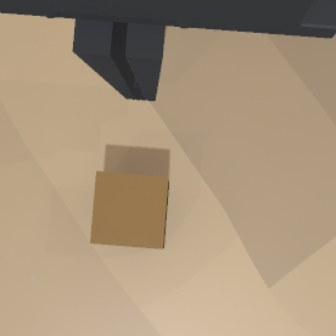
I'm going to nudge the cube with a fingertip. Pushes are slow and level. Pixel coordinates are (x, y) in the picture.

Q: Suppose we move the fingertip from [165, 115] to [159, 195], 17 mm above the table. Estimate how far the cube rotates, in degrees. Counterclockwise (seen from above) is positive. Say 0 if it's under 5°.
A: -16
